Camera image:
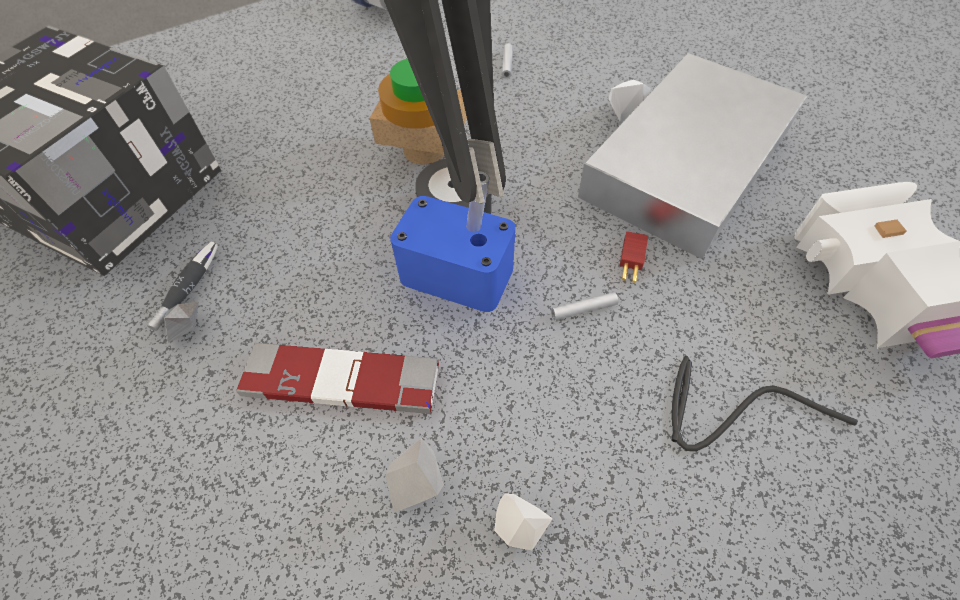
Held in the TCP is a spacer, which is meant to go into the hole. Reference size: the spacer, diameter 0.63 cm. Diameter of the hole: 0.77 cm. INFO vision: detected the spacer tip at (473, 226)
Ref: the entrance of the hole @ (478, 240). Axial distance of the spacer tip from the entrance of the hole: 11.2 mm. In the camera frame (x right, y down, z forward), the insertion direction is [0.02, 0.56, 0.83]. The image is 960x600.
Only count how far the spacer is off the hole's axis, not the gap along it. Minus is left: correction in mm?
2.0 mm
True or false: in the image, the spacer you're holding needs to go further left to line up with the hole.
False
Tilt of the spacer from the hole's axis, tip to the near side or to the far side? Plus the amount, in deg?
Far side, 6°
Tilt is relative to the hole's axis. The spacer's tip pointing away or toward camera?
away
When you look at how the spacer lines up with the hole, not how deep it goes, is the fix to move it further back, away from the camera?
Yes
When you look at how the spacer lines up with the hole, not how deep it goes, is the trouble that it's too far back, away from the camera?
No
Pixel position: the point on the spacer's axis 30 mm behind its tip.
(480, 180)
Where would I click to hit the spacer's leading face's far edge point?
(473, 220)
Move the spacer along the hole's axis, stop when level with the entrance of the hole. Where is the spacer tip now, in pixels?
(474, 243)
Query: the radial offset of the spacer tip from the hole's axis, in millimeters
2.6 mm
